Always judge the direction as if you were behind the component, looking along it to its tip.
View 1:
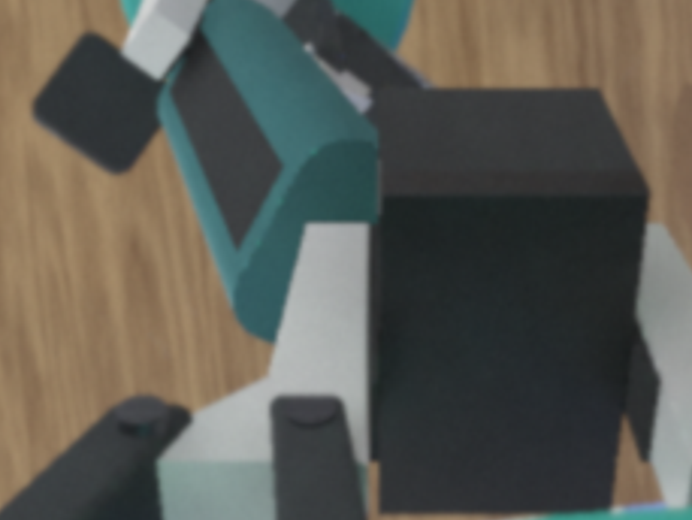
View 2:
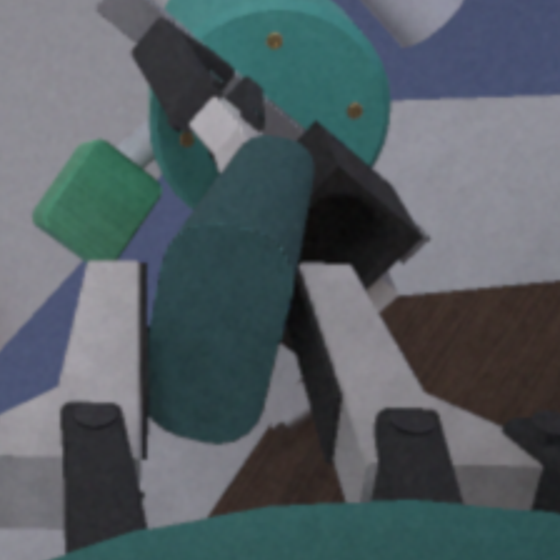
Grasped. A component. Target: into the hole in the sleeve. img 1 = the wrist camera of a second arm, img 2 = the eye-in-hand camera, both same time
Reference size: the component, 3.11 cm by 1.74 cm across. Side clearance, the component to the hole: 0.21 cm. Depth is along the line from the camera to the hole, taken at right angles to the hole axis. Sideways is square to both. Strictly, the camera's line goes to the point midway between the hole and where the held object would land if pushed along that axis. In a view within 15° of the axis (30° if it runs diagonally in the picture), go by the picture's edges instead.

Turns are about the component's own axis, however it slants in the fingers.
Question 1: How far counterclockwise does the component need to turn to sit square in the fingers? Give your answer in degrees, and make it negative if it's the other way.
9
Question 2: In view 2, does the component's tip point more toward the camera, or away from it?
away
